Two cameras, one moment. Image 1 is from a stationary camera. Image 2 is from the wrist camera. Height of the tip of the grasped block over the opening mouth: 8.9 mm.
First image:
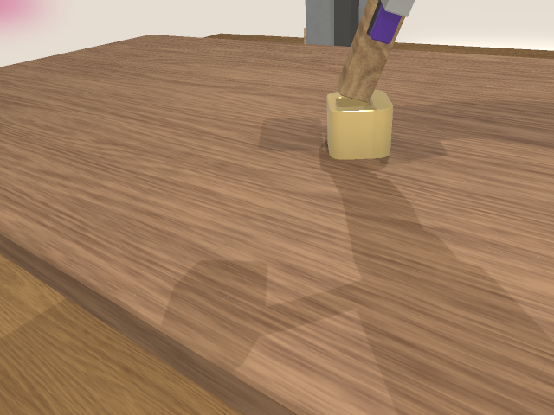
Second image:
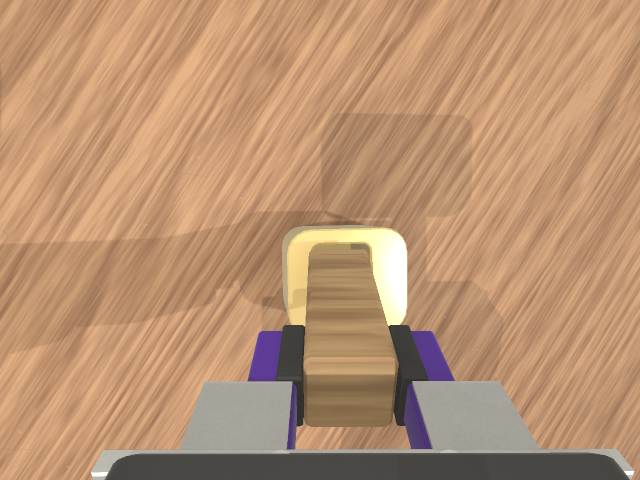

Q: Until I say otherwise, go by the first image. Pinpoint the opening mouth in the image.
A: [353, 101]

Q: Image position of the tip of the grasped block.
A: [352, 92]

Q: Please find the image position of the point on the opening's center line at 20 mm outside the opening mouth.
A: [354, 78]

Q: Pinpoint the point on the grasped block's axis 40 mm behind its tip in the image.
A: [370, 48]

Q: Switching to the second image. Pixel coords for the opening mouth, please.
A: [342, 273]

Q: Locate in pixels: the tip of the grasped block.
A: [337, 274]

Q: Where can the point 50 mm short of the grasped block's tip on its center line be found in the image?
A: [344, 341]

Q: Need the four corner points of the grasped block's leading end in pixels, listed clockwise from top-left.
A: [310, 250], [365, 250], [362, 297], [311, 297]

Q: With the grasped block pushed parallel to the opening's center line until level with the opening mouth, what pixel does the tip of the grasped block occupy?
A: [333, 271]

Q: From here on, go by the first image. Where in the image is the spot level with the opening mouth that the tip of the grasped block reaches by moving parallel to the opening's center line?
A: [352, 102]

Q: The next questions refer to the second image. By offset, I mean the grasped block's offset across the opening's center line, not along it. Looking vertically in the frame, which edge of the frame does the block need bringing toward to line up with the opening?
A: The bottom edge

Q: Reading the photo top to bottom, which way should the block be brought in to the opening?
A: Toward the bottom

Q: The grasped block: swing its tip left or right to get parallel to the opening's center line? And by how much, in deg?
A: Left, 8°

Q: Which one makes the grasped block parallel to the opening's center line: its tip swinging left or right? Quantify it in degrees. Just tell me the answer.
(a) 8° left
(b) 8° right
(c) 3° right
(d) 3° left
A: a

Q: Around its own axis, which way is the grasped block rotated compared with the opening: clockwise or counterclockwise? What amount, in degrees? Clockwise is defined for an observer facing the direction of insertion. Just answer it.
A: 0°

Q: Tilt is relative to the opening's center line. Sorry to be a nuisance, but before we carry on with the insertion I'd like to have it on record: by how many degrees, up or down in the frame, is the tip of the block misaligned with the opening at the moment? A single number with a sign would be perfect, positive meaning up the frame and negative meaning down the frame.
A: +19°

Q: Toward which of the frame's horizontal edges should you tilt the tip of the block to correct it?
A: Toward the bottom edge
